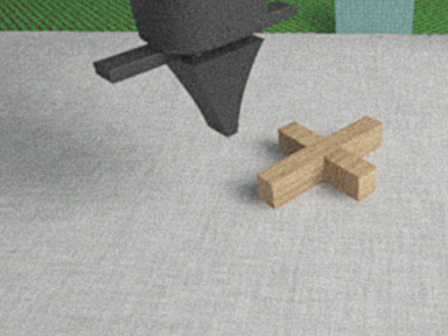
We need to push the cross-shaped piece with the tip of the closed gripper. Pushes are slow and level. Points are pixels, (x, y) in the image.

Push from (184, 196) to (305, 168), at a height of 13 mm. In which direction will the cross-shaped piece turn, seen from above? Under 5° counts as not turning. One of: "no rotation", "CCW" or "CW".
CCW
